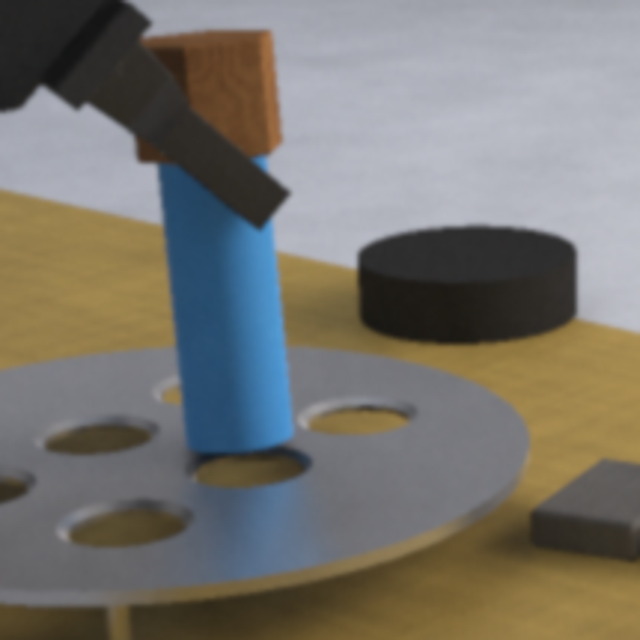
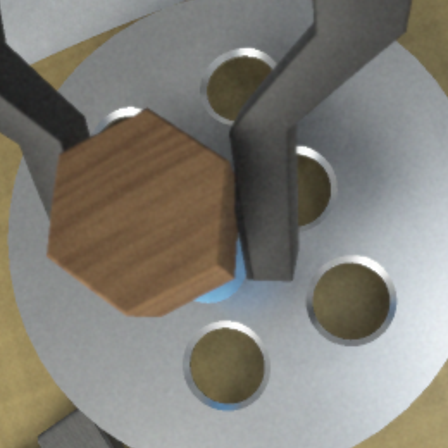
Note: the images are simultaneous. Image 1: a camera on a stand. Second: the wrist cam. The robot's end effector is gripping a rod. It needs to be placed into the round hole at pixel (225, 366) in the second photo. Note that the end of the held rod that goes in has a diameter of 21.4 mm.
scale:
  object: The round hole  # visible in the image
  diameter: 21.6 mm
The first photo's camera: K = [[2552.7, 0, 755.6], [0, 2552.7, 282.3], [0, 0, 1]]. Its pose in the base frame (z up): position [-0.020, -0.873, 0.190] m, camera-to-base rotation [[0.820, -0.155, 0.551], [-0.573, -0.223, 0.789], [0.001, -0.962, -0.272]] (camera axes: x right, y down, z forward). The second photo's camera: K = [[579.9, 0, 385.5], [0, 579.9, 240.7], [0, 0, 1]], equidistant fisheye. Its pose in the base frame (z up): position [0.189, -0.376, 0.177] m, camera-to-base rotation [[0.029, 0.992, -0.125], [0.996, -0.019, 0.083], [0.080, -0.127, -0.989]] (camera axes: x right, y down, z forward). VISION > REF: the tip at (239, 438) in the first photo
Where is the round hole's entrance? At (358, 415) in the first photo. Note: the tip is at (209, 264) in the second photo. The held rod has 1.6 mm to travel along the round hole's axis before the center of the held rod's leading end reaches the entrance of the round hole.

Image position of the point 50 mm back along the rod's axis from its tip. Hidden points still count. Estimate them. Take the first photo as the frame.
(215, 195)
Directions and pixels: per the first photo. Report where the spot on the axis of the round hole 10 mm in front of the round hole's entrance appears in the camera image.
(356, 370)
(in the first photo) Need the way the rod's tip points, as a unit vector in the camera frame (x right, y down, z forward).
[0.06, 0.98, 0.20]
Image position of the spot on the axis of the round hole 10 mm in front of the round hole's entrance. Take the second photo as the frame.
(218, 369)
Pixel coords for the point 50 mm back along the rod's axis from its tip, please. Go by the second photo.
(175, 239)
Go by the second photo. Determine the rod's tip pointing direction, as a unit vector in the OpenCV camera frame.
[-0.17, 0.14, 0.98]
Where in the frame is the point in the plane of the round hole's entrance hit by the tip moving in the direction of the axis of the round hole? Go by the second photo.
(210, 264)
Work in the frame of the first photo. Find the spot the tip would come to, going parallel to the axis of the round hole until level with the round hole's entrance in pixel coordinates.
(240, 446)
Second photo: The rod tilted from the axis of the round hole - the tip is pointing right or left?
left
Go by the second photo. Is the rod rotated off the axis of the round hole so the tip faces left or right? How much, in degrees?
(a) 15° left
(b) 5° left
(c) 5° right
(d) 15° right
b
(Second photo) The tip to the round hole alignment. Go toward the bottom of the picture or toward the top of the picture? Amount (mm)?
down, 28.2 mm
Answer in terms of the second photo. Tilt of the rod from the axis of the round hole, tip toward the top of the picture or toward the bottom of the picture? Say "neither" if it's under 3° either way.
neither
